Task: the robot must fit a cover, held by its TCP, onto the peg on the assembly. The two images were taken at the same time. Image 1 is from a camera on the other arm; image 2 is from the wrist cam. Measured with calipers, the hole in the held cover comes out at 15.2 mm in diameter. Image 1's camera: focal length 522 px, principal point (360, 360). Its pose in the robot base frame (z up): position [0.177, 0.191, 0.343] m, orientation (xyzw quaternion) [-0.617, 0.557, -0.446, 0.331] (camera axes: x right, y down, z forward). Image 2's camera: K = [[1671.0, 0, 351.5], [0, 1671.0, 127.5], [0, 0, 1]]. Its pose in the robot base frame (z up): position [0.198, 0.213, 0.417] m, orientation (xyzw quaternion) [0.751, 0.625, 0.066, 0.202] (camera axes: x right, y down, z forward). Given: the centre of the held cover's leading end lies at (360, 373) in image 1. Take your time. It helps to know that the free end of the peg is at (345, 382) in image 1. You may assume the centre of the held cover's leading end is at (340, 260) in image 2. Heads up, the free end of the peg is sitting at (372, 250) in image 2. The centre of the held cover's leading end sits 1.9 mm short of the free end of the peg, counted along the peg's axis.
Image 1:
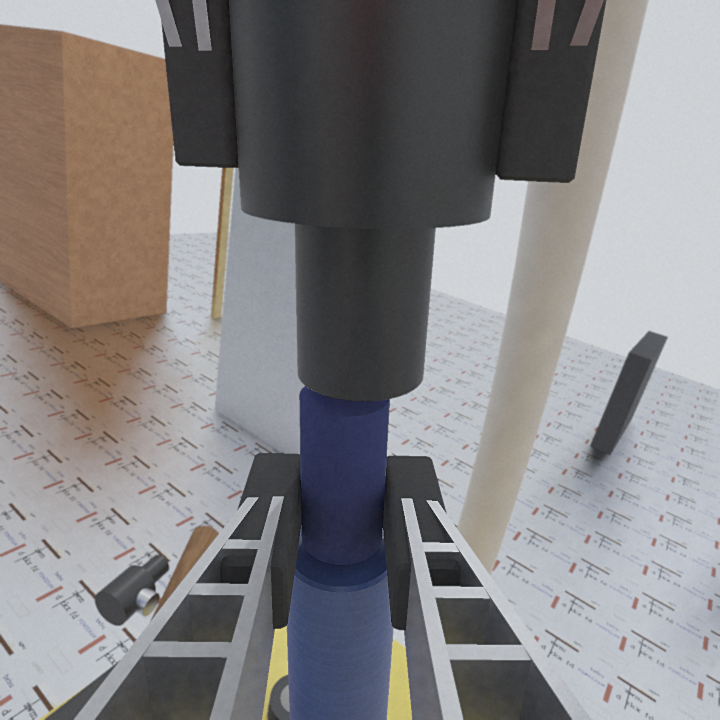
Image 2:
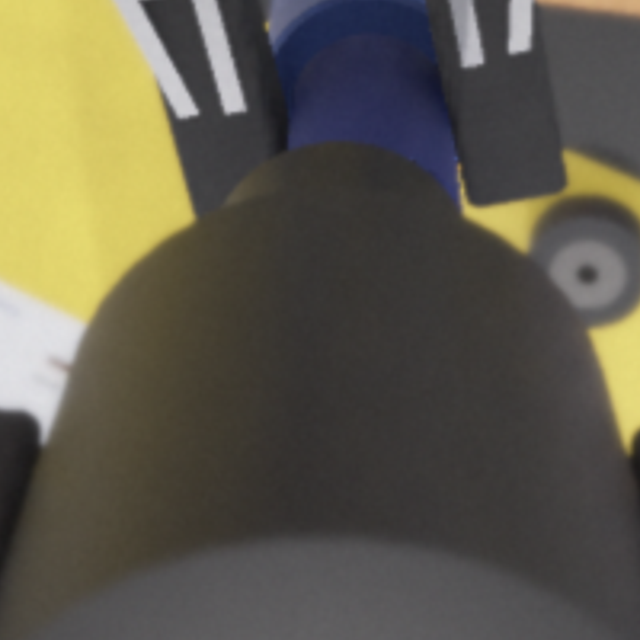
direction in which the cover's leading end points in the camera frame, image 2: [0.00, -0.37, 0.93]
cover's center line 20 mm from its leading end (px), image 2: (337, 403)
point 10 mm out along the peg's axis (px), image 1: (346, 321)
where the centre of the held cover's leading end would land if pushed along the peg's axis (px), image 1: (360, 384)
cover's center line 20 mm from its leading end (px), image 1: (364, 240)
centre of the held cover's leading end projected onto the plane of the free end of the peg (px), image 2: (340, 249)
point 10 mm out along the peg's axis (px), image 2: (374, 313)
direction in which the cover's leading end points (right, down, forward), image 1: [-0.03, 0.92, 0.39]
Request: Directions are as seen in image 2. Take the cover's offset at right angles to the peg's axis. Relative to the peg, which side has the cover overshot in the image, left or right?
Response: Left
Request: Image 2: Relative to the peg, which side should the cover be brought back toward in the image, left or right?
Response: Right
